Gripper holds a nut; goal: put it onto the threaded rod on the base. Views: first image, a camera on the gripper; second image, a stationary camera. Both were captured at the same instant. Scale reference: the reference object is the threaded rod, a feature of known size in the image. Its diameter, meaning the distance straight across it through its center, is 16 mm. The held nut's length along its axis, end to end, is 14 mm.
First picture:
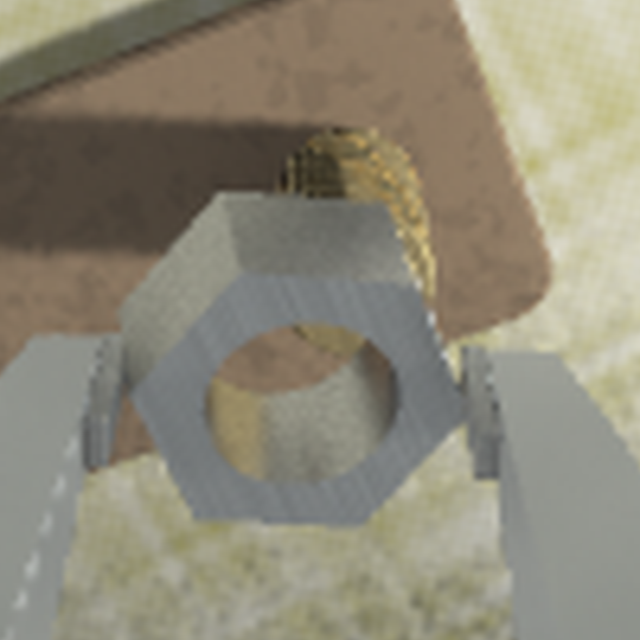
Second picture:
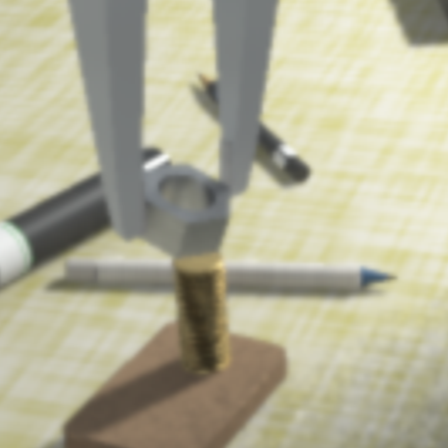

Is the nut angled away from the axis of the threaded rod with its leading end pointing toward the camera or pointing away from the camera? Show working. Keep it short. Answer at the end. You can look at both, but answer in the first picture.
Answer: If it were straight, the nut would be seen about 17° from end-on
It's seen about 35° from end-on
Its tail end leans 35 - 17 = 18° away from the camera, so its leading end points toward the camera
=> toward

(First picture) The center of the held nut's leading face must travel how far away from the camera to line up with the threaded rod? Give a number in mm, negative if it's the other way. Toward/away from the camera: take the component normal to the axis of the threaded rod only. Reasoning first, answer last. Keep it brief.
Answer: The first picture: leading end at (279, 317), threaded rod at (354, 282)
The second picture: leading end at (176, 229), threaded rod at (198, 258)
Let g be the gap along the axis, d the offset away from the first picture's camera, and s the offset to the right in the first picture
s ≈ -7.0 mm
In the first picture it looks 2.7 mm out along the axis: 0.27 g + 0.96 d + 0.06 s = 2.7
In the second picture it looks 9.0 mm out along the axis: 0.87 g - 0.39 d + 0.31 s = 9.0
Solving: g = 12.7 mm, d = -0.3 mm
=> 0.3

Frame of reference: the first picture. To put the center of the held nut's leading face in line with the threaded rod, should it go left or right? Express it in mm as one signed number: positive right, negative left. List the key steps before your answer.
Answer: Leading end at (279, 317), threaded rod at (354, 282)
Gap along the axis ≈ 12.8 mm
Pushed straight on, it lands at (282, 279)
Its miss has a component of 72.7 px left
Scale that way ≈ 10.41 px/mm
Offset = 72.7 / 10.41 = 7.0 mm
=> 7.0

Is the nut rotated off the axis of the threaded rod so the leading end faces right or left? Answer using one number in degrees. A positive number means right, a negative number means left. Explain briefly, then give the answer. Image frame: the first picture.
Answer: Leading end at (279, 317)
10 mm back along its center line: (295, 381)
If it were straight, that would be at (278, 351)
The difference has a component of 17.4 px right
At about 11.64 px/mm, that's 17.4 / 11.64 = 1.5 mm
Its tail end leans asin(1.5 / 10) = 9° that way, so its leading end points left
=> -9
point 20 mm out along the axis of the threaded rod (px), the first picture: (359, 344)
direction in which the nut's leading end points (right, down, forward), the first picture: [-0.10, -0.53, 0.84]
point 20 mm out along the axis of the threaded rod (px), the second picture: (193, 199)
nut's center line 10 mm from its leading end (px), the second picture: (184, 202)
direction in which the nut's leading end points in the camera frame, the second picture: [-0.30, 0.72, 0.62]
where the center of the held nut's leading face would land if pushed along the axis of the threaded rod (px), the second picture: (179, 266)

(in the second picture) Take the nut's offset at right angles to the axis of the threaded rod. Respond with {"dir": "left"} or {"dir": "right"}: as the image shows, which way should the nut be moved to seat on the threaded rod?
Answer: {"dir": "right"}

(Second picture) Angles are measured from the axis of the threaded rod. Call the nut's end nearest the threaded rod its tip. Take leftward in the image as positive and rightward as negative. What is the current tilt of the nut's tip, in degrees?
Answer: 17°

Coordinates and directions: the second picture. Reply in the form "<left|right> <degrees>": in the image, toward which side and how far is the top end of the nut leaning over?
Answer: right 17
